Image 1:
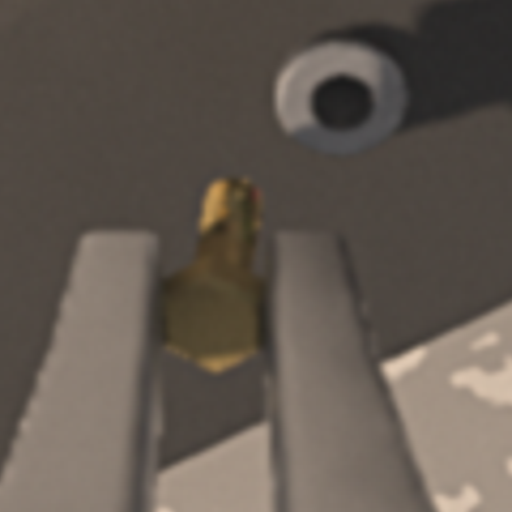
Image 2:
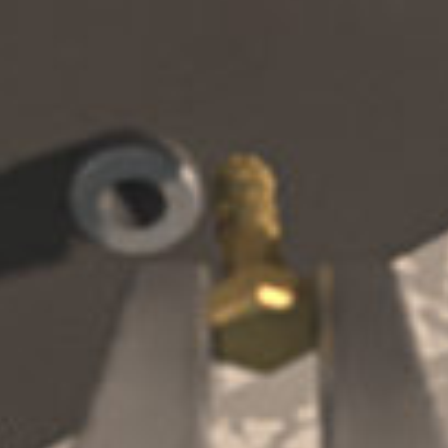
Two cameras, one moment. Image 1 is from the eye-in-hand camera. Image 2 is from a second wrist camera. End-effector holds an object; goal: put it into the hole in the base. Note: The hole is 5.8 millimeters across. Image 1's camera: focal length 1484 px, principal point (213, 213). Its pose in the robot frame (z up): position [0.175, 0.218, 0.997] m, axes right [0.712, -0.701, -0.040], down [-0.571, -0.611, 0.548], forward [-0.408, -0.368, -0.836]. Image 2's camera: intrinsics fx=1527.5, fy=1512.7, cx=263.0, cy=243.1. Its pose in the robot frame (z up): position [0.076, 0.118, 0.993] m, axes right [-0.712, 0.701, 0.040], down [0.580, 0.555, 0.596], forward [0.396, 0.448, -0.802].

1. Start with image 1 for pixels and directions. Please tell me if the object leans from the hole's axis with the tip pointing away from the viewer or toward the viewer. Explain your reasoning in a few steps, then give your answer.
If it were straight, the object would be seen about 33° from end-on
It's seen about 30° from end-on
Its rear end leans 33 - 30 = 3° toward the viewer, so its tip points away from the viewer
So: Away
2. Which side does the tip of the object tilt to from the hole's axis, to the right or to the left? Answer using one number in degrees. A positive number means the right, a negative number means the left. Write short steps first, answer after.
Tip at (235, 200)
10 mm back along its center line: (223, 261)
If it were straight, that would be at (232, 267)
The difference has a component of 8.5 px to the left
At about 12.35 px/mm, that's 8.5 / 12.35 = 0.7 mm
Its rear end leans asin(0.7 / 10) = 4° that way, so its tip points to the right
So: +4
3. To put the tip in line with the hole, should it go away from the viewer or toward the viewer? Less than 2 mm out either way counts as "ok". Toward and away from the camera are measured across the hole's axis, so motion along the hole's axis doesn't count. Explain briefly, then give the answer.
Image 1: tip at (235, 200), hole at (342, 102)
Image 2: tip at (239, 179), hole at (135, 204)
Let g be the gap along the axis, d the offset away from image 1's camera, and s the offset to the right in image 1
s ≈ -9.3 mm
In image 1 it looks 7.8 mm out along the axis: 0.49 g + 0.87 d + 0.06 s = 7.8
In image 2 it looks -2.5 mm out along the axis: 0.58 g - 0.81 d + 0.1 s = -2.5
Solving: g = 6.0 mm, d = 6.2 mm
So: Toward
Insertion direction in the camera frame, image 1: [0.04, -0.55, 0.84]
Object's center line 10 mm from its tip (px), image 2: (252, 256)
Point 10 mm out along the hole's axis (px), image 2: (131, 273)
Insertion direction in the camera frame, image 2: [-0.04, -0.60, 0.80]
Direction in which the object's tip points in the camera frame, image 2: [-0.11, -0.63, 0.76]
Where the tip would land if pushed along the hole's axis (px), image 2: (237, 140)
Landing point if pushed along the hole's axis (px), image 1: (237, 164)
